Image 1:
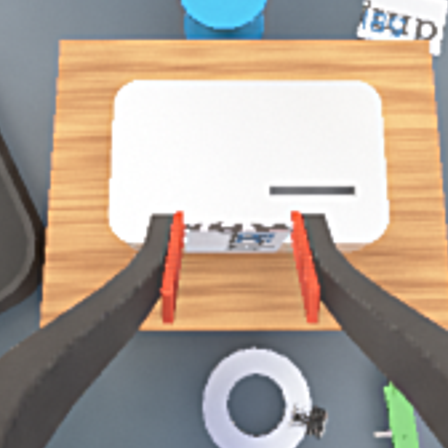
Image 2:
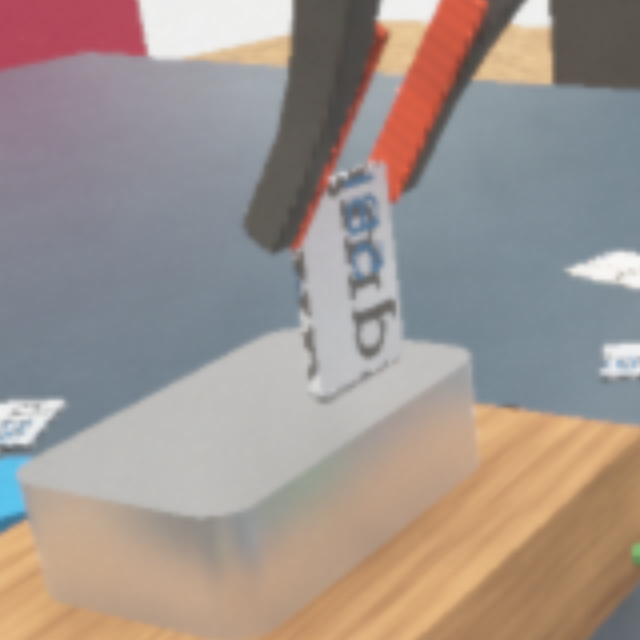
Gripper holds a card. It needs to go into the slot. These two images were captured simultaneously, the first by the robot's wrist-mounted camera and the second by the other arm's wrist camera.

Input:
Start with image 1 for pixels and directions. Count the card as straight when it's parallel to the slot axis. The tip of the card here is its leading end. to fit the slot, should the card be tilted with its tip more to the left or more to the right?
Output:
right
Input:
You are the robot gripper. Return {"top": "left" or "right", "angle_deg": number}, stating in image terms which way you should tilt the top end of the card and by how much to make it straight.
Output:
{"top": "left", "angle_deg": 3}
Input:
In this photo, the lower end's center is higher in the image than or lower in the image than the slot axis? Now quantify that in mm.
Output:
Lower, 17.7 mm
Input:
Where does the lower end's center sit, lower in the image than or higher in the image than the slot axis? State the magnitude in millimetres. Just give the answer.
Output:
Lower, 17.7 mm
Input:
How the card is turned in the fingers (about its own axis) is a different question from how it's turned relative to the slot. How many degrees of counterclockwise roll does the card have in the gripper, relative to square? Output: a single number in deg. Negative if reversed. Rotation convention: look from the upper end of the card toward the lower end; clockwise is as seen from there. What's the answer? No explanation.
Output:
0
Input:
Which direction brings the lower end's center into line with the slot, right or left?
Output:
Right
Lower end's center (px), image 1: (230, 247)
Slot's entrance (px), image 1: (313, 190)
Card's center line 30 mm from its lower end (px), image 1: (238, 228)
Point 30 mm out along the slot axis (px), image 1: (327, 166)
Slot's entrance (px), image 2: (360, 379)
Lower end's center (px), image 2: (359, 375)
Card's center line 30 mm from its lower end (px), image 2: (338, 188)
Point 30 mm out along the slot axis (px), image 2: (338, 217)
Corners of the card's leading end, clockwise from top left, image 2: (311, 397), (394, 354), (404, 355), (321, 398)
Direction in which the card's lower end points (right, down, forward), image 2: [0.06, 0.90, 0.44]
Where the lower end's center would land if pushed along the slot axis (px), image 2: (368, 440)
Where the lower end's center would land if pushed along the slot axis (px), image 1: (230, 252)
